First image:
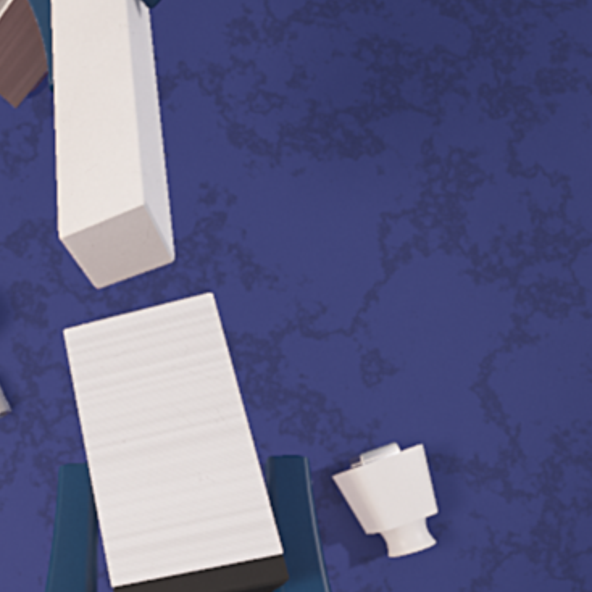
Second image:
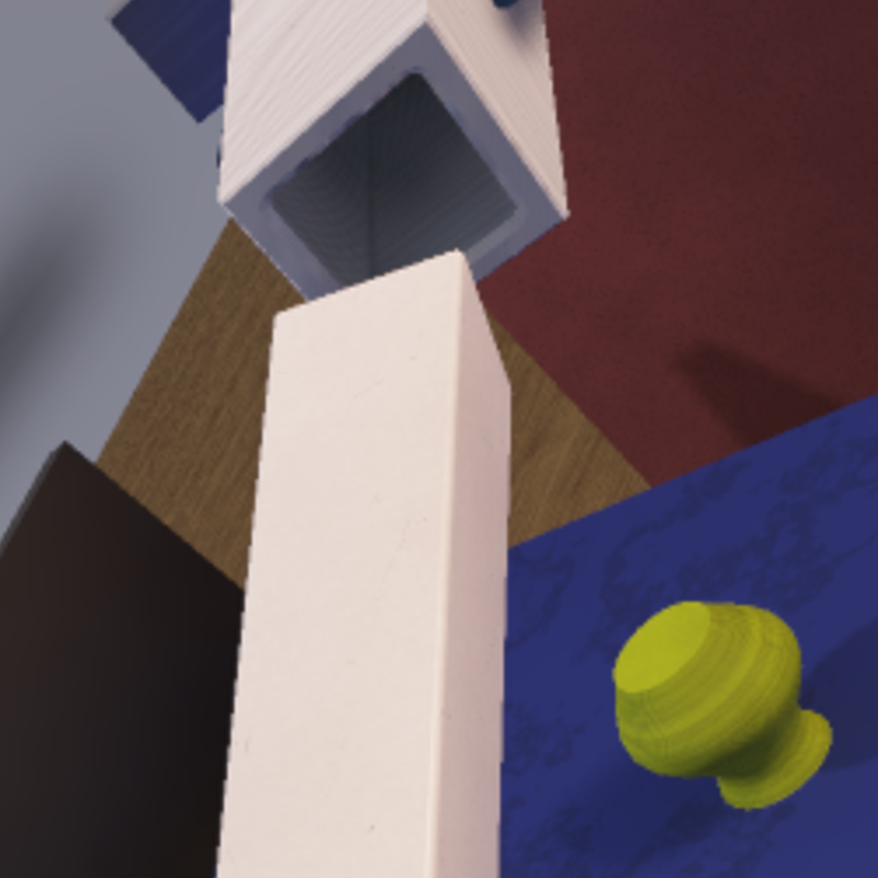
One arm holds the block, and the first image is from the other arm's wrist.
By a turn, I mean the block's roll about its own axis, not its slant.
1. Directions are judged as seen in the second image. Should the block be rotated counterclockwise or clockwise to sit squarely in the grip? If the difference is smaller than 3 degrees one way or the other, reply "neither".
clockwise

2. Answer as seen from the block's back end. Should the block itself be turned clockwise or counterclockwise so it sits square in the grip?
clockwise

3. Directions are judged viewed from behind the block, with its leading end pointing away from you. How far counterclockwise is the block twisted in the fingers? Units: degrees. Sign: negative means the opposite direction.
20

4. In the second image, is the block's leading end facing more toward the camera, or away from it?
away

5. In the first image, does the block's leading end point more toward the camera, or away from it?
toward

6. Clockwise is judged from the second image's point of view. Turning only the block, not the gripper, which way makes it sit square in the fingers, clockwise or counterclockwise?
clockwise
